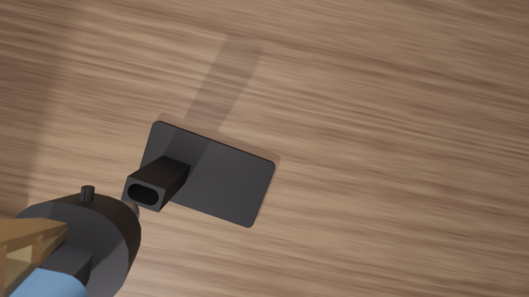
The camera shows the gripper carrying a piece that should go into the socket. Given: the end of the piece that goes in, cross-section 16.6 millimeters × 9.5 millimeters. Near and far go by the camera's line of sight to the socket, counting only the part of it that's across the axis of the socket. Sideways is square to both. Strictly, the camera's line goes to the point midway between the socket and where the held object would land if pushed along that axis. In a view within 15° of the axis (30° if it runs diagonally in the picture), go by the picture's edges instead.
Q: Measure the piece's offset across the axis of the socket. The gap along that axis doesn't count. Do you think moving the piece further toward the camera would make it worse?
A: Yes
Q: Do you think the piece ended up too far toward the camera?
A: Yes
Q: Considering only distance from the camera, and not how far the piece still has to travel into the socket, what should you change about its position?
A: Move it farther from the camera
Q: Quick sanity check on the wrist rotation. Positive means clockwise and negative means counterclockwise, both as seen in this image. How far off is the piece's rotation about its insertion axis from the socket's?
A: -7°
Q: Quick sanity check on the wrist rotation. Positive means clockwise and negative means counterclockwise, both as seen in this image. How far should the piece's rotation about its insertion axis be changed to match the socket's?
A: 7°
